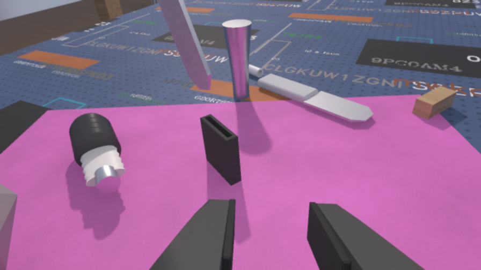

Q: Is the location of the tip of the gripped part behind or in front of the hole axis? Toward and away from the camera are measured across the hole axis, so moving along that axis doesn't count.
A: in front

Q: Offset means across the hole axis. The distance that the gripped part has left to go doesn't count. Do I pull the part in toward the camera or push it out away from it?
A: Push it out away from the camera, 2.5 mm.

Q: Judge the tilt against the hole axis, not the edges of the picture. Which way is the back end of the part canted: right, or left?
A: It's canted left.

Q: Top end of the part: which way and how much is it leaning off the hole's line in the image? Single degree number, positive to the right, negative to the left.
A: -14°

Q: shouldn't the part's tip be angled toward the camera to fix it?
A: no
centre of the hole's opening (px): (217, 126)
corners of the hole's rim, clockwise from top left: (204, 117), (209, 115), (232, 135), (227, 137)
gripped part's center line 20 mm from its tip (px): (190, 52)
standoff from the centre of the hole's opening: 25.6 mm
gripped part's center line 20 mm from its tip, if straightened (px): (199, 52)
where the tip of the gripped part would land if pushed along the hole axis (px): (210, 129)
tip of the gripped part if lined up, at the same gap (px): (213, 86)
